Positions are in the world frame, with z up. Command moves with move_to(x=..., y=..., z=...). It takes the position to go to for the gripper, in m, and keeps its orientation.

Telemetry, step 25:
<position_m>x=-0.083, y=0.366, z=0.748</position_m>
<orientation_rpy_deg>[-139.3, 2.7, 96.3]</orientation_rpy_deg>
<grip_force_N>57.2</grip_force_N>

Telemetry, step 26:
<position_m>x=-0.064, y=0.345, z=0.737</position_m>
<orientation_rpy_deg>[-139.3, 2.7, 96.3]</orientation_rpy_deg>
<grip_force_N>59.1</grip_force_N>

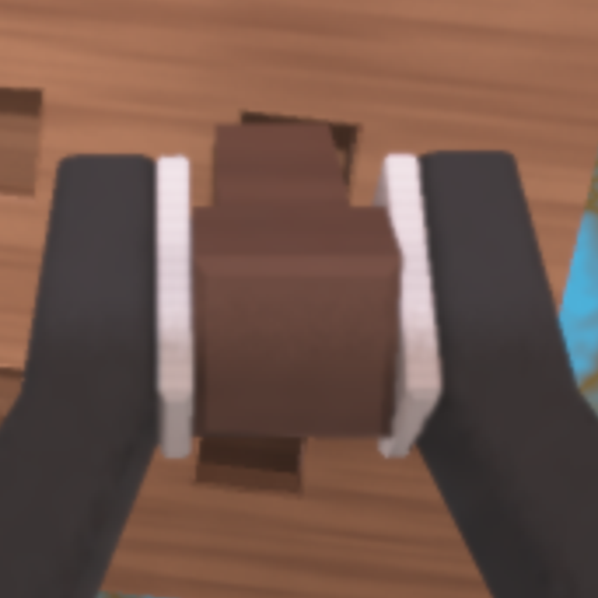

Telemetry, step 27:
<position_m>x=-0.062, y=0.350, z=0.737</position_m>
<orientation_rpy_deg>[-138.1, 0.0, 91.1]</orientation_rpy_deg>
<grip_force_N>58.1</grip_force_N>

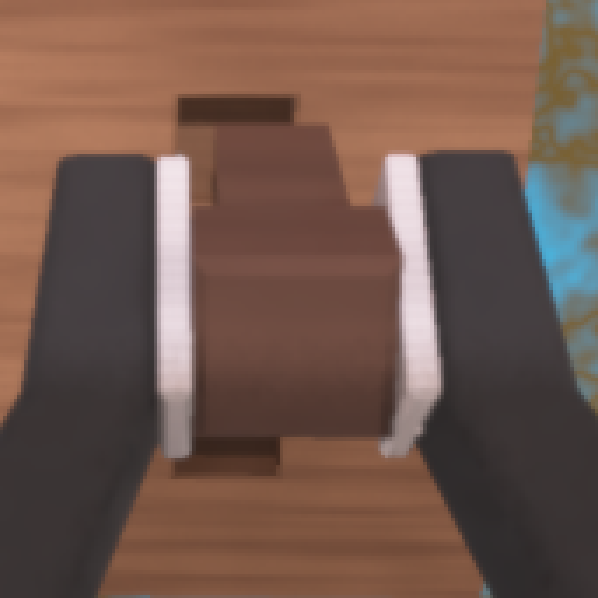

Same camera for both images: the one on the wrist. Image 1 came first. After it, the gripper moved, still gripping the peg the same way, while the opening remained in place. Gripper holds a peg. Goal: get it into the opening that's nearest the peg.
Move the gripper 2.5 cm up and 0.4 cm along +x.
move_to(x=-0.058, y=0.350, z=0.762)
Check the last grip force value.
58.1 N
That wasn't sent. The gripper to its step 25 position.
move_to(x=-0.083, y=0.366, z=0.748)
